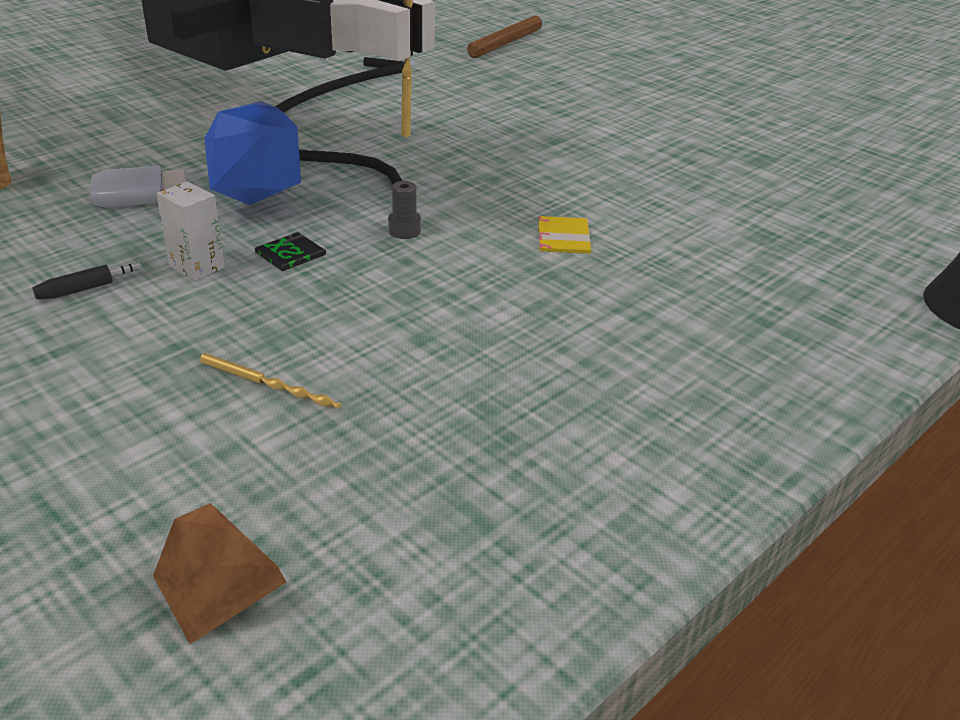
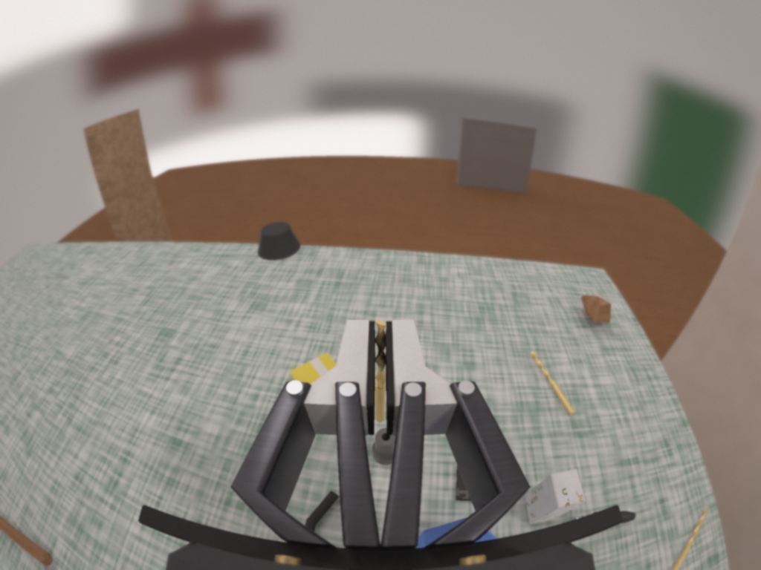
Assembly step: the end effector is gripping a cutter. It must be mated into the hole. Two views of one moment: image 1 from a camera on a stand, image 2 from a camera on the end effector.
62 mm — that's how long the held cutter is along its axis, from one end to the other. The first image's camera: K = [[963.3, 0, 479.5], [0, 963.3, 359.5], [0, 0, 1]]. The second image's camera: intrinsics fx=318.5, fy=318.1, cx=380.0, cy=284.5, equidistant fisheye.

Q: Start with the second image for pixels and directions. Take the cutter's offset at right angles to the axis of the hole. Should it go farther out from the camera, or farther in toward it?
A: Farther out from the camera, 1.7 mm.
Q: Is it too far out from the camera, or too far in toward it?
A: Too far in toward the camera, 1.7 mm.
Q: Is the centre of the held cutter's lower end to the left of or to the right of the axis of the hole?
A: left
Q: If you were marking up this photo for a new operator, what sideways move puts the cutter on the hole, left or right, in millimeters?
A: Right, 3.1 mm
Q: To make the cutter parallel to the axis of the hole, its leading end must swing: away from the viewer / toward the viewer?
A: away
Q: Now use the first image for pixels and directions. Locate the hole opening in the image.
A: x=404, y=185
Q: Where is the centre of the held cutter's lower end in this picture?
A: x=405, y=135
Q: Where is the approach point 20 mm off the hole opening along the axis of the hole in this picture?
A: x=403, y=145
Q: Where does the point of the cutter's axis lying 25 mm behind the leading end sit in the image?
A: x=406, y=82
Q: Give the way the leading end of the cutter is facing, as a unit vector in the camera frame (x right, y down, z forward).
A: [-0.06, 0.79, 0.61]
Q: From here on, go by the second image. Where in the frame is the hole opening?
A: x=386, y=436
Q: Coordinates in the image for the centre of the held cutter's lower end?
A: x=380, y=418
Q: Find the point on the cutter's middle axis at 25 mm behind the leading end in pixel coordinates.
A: x=380, y=388
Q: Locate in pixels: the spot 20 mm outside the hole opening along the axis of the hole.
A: x=386, y=419
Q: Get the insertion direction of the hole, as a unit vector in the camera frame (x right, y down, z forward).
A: [0.00, 0.80, 0.60]
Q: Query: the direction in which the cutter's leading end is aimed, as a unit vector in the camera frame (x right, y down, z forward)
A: [0.00, 0.82, 0.57]
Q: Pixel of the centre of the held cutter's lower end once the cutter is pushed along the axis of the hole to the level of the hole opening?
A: x=380, y=439
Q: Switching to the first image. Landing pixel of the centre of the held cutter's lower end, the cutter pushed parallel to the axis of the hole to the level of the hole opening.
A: x=406, y=182
